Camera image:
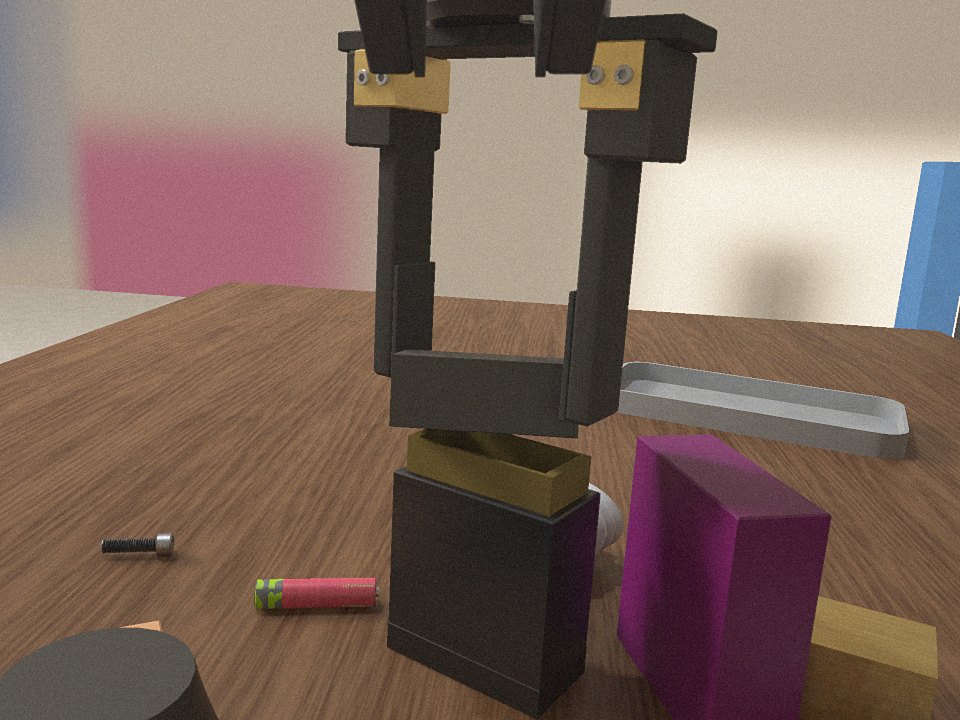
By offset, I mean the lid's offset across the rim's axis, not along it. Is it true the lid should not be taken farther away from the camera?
Yes
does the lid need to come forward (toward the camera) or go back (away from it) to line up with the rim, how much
forward, 2.5 mm
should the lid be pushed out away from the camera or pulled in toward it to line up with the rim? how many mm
pulled in toward the camera, 2.5 mm
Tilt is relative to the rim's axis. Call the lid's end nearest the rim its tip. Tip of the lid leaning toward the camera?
Yes
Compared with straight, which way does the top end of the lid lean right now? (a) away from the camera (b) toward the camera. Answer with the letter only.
a
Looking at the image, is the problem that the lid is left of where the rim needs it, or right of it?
It's left of it.
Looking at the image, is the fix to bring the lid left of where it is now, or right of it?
The fix is to bring it right.
